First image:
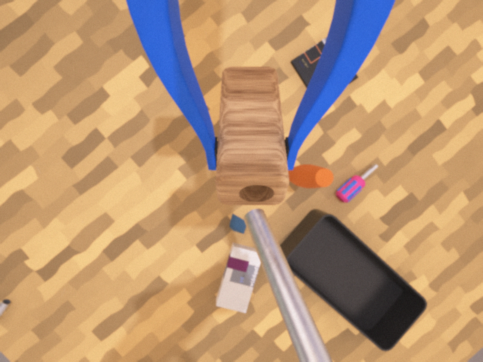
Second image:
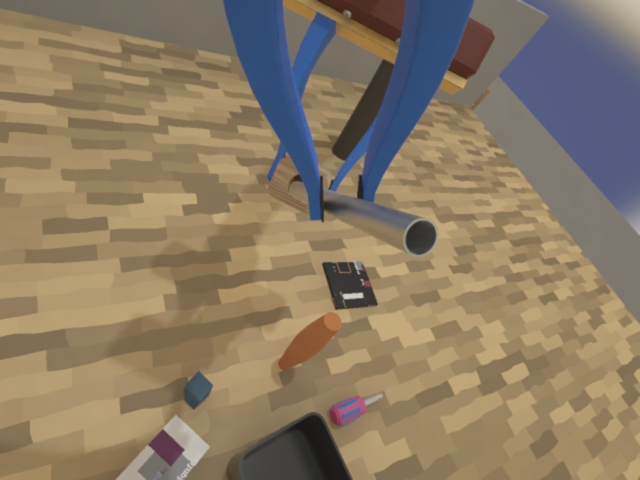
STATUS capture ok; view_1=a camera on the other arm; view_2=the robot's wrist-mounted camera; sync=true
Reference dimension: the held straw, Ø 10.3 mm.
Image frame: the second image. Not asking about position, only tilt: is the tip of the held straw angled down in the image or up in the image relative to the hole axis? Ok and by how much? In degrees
0 degrees

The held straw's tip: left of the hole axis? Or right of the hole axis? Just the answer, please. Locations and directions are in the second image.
left

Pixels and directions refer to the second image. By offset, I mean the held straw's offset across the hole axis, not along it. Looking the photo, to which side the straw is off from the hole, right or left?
Left

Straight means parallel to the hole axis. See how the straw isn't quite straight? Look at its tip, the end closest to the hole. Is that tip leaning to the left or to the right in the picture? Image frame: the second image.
Left

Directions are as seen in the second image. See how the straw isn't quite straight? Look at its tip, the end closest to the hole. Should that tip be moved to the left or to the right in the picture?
Right
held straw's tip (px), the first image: (254, 215)
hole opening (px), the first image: (256, 194)
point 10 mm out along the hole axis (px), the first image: (257, 212)
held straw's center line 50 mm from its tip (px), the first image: (301, 328)
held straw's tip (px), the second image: (297, 190)
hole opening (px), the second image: (302, 188)
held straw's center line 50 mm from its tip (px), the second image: (324, 200)
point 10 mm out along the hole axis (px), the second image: (300, 189)
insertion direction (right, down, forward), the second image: [0.04, -0.23, 0.97]
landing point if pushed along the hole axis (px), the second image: (299, 188)
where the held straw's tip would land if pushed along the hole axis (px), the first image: (253, 194)
